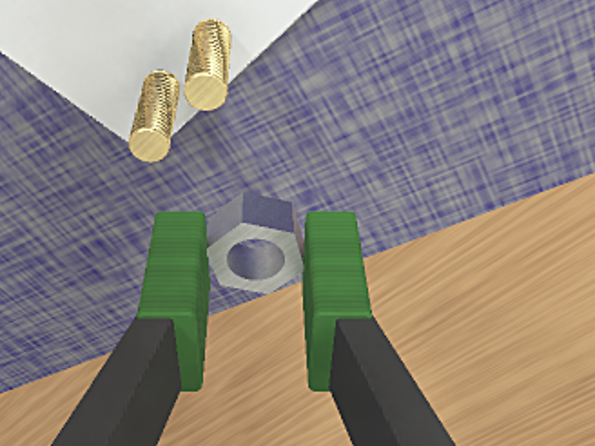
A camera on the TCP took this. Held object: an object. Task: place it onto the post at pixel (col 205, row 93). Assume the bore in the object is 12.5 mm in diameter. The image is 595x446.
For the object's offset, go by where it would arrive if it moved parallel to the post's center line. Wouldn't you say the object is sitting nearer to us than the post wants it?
No

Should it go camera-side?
Yes.

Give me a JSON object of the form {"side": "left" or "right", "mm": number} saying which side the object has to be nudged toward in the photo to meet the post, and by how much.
{"side": "left", "mm": 14.4}

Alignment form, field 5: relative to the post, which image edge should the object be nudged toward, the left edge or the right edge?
Left edge

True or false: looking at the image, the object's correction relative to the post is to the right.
False
